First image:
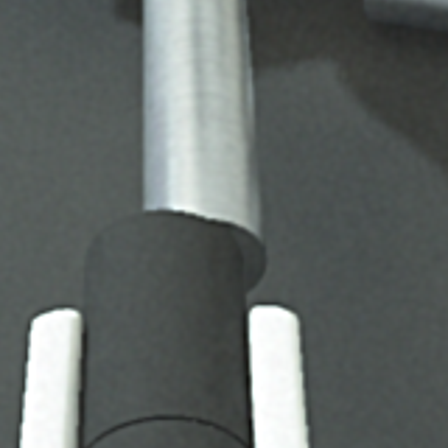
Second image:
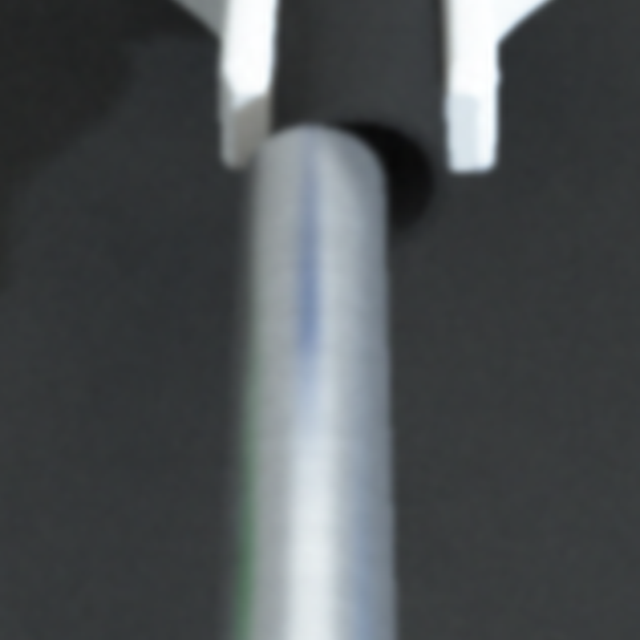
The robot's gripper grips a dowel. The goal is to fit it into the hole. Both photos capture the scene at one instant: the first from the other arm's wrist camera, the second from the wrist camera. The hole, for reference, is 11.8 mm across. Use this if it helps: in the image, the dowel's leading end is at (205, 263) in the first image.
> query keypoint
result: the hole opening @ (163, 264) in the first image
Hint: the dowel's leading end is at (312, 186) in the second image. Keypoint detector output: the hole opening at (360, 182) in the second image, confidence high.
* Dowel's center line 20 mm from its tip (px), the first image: (199, 120)
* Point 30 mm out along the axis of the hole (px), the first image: (161, 58)
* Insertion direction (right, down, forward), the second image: [-0.02, -0.61, 0.79]
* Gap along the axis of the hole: 0.2 mm
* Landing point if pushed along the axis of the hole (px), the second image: (312, 185)
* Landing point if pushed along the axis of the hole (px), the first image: (205, 264)

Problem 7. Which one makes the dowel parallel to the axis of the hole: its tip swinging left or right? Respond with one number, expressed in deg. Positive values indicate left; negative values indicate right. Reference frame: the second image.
0

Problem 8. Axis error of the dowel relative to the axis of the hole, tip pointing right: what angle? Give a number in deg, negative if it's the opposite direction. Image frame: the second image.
0

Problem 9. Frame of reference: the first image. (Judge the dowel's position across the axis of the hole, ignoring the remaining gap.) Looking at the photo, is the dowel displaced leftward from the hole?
No
